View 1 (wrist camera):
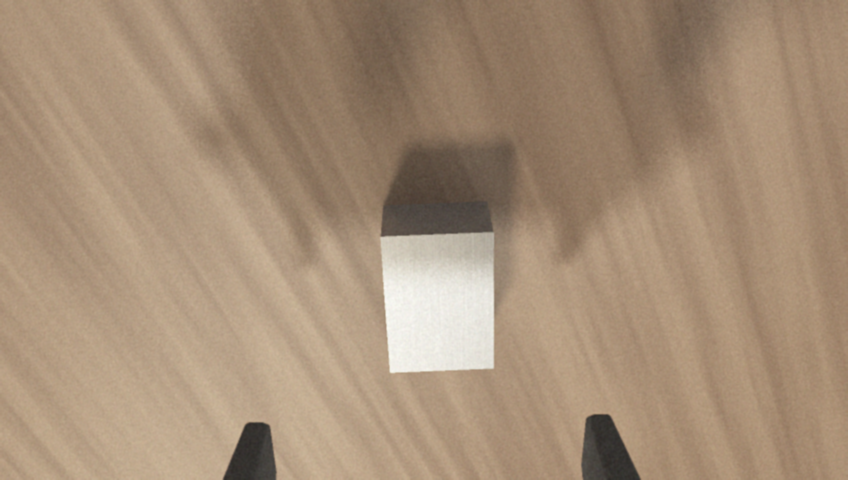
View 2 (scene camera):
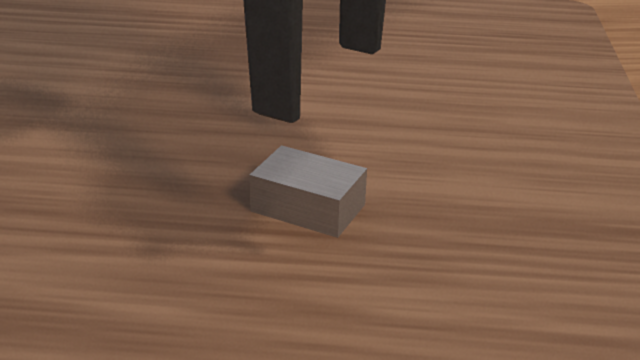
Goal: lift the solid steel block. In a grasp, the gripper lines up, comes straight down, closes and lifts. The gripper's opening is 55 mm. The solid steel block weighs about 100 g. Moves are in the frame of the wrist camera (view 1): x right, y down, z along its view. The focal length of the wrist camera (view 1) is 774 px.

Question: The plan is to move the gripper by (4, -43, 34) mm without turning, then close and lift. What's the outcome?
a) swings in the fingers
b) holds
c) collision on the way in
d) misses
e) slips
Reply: b

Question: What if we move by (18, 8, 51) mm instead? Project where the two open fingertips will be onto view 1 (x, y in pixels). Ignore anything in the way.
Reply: (386, 426) and (612, 420)

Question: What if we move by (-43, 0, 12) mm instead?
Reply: (62, 433) and (347, 426)
